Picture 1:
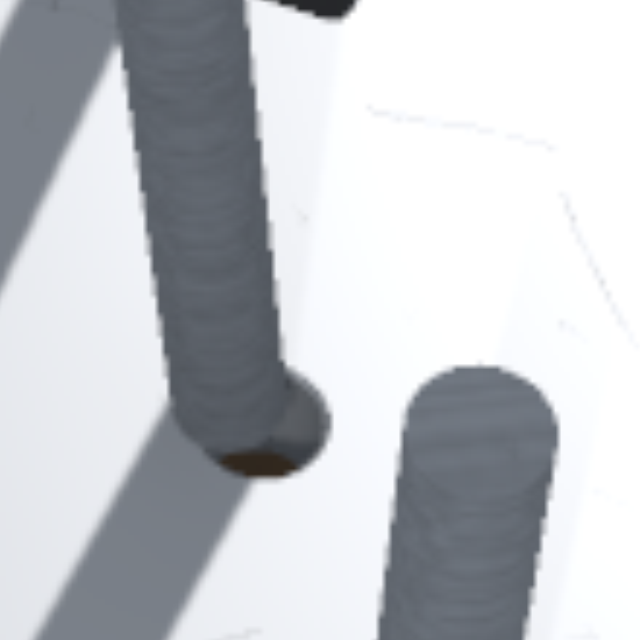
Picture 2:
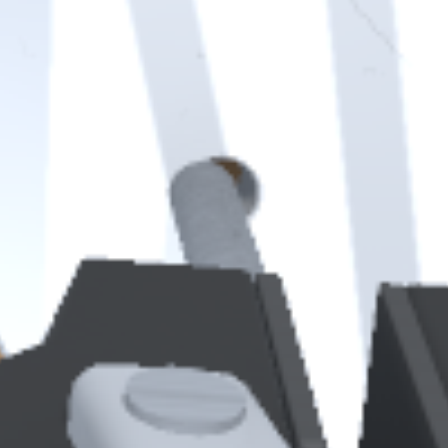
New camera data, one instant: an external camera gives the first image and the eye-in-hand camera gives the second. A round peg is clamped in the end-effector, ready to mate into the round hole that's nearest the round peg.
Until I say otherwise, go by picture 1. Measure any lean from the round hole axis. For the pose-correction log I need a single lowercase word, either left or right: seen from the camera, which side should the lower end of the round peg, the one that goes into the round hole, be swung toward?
left
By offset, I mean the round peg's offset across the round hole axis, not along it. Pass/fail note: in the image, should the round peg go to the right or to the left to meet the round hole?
To the right
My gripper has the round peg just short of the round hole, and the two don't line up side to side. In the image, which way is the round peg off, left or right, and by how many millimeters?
Left, 1.3 mm
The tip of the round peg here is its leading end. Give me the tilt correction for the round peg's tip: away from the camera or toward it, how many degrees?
Toward the camera, 2.3°
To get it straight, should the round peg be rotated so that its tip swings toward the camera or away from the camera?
Toward the camera
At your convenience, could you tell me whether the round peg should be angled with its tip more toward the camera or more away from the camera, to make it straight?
Toward
